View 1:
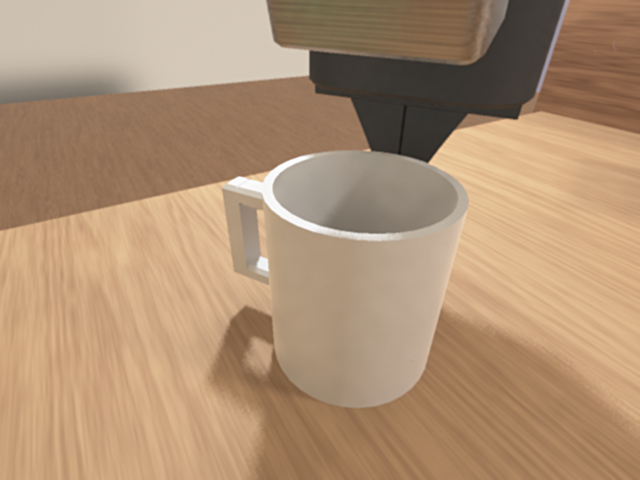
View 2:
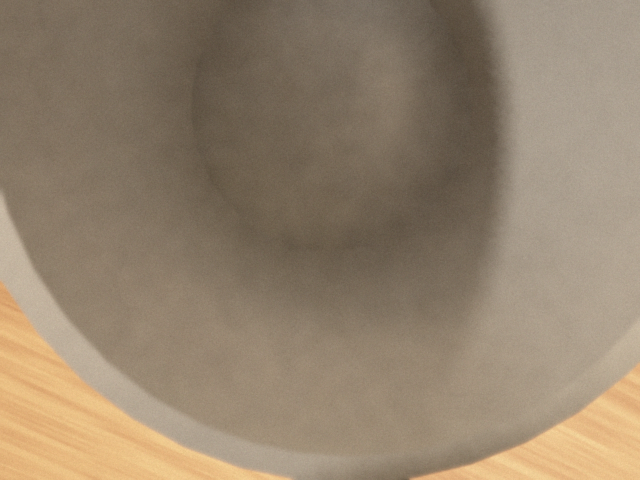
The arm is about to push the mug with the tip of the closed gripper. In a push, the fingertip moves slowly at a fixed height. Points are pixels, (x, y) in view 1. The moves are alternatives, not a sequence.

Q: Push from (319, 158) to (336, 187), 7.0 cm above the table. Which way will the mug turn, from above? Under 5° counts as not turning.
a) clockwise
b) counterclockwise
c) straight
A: c

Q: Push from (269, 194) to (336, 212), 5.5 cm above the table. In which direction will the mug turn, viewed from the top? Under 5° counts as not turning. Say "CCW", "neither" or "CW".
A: CW
